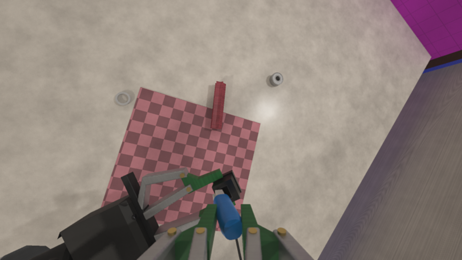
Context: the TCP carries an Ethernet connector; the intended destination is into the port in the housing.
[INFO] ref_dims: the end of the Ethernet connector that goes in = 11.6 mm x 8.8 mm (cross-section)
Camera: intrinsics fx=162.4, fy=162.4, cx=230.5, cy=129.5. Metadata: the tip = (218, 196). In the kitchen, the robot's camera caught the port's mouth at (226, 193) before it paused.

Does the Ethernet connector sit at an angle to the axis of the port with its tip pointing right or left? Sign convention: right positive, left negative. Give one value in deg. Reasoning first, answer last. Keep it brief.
Tip at (218, 196)
50 mm back along its center line: (231, 224)
If it were straight, that would be at (210, 230)
The difference has a component of 19.1 px right
At about 1.57 px/mm, that's 19.1 / 1.57 = 12.2 mm
Its rear end leans asin(12.2 / 50) = 14° that way, so its tip points left
=> -14

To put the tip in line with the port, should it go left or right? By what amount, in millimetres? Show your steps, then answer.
Tip at (218, 196), port at (226, 193)
Gap along the axis ≈ 1.4 mm
Pushed straight in, it lands at (218, 195)
Its miss has a component of 6.7 px left
Scale that way ≈ 1.05 px/mm
Offset = 6.7 / 1.05 = 6.4 mm
=> right, 6.4 mm

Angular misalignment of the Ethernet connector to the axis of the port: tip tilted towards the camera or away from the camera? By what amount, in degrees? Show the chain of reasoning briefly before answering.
Tip at (218, 196)
50 mm back along its center line: (231, 224)
If it were straight, that would be at (210, 230)
The difference has a component of 7.7 px towards the camera
At about 1.53 px/mm, that's 7.7 / 1.53 = 5.0 mm
Its rear end leans asin(5.0 / 50) = 6° that way, so its tip points away from the camera
=> away, 6°

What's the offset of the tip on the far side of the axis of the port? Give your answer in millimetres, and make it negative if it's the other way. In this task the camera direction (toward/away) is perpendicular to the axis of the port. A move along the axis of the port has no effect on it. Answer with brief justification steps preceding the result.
Tip at (218, 196), port at (226, 193)
Gap along the axis ≈ 1.4 mm
Pushed straight in, it lands at (218, 195)
Its miss has a component of 3.5 px away from the camera
Scale that way ≈ 1.04 px/mm
Offset = 3.5 / 1.04 = 3.4 mm
=> +3.4

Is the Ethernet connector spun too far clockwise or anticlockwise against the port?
clockwise

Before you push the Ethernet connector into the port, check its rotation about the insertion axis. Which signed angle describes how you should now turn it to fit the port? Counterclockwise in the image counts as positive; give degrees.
+24°

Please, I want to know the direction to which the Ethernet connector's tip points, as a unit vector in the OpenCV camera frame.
[-0.24, 0.03, 0.97]
